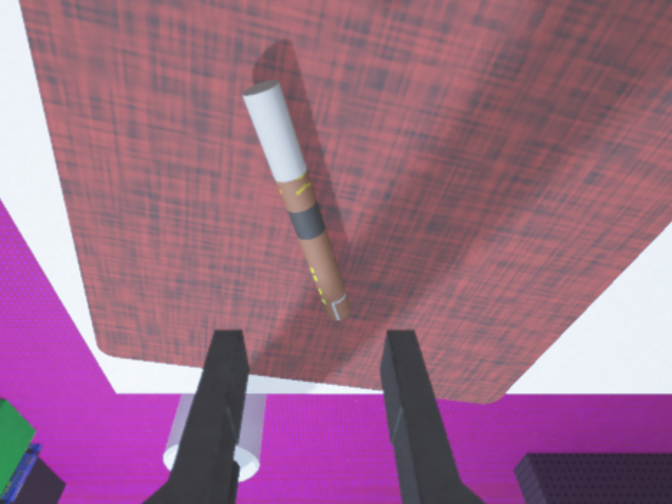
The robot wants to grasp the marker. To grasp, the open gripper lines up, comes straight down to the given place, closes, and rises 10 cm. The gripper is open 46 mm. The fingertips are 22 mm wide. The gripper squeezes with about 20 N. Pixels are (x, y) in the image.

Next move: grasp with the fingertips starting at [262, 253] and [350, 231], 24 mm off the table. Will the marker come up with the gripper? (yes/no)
no
